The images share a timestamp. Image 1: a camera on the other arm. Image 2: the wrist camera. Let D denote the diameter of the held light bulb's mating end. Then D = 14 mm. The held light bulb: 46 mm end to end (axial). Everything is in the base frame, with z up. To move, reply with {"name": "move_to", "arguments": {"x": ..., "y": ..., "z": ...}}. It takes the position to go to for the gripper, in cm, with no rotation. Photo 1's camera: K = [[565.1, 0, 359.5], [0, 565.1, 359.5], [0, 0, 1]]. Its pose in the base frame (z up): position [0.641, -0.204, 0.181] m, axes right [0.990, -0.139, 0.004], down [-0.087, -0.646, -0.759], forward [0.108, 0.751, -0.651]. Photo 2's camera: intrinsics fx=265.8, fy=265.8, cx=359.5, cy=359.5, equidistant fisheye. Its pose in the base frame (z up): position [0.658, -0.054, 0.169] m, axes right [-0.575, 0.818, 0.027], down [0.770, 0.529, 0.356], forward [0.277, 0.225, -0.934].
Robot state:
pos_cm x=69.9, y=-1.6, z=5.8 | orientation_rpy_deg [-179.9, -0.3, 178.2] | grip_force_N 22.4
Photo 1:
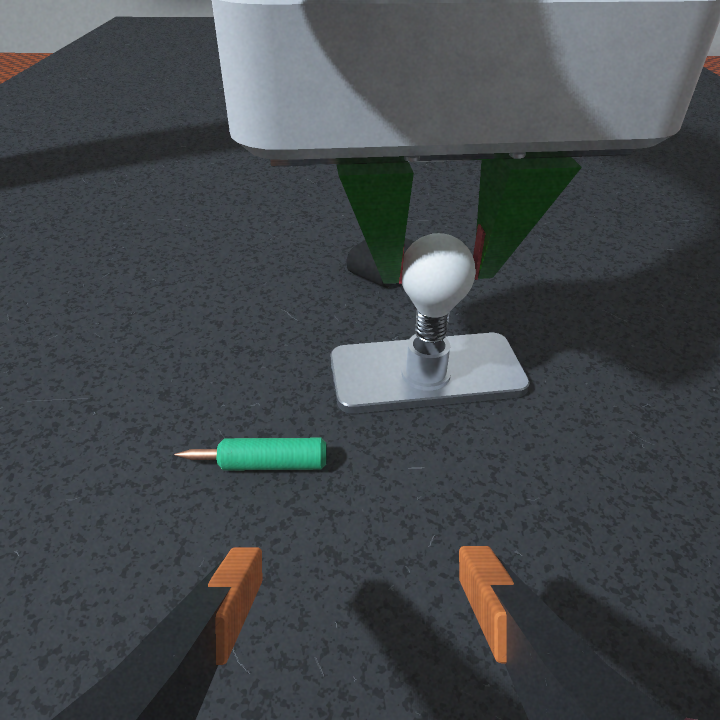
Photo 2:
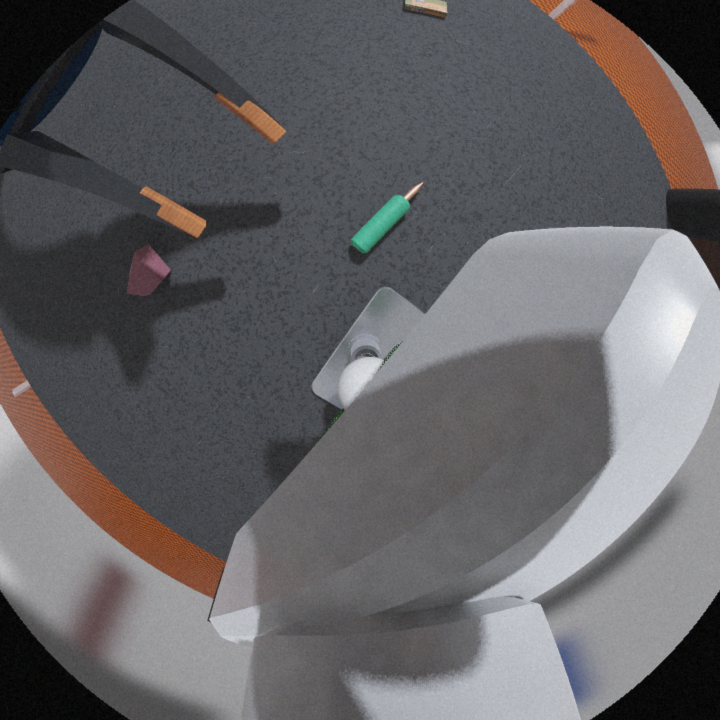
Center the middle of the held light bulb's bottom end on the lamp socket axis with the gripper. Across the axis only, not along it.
{"name": "move_to", "arguments": {"x": 69.9, "y": -1.6, "z": 5.8}}

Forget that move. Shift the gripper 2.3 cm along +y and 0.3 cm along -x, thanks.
{"name": "move_to", "arguments": {"x": 69.6, "y": 0.7, "z": 5.8}}

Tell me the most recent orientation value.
[-179.9, -0.3, 178.2]
